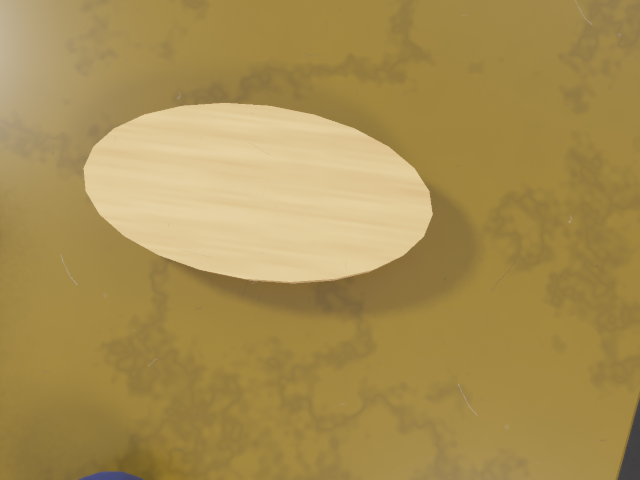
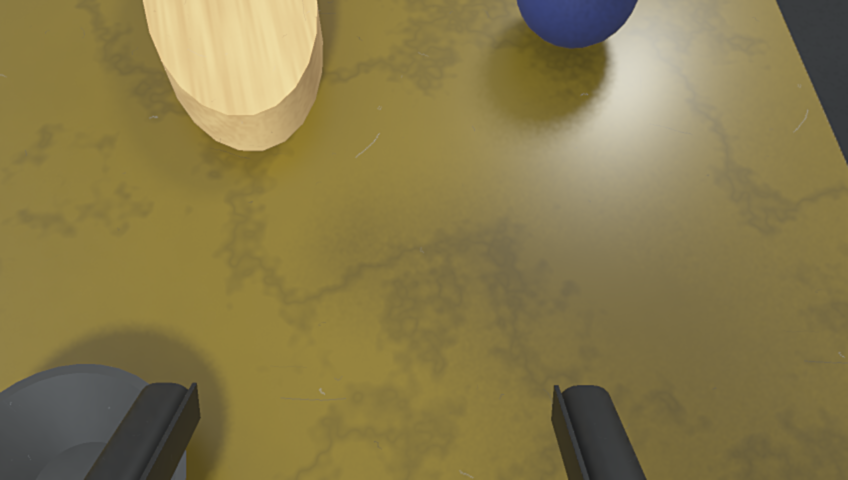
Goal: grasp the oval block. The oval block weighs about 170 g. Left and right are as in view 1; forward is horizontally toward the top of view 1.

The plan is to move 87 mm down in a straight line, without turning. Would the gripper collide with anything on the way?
No.
